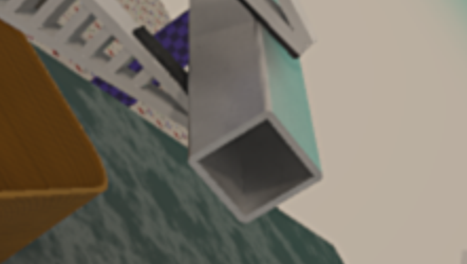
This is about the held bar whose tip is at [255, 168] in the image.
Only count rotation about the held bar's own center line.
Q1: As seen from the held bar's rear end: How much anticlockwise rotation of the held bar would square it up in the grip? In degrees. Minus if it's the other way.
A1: -12
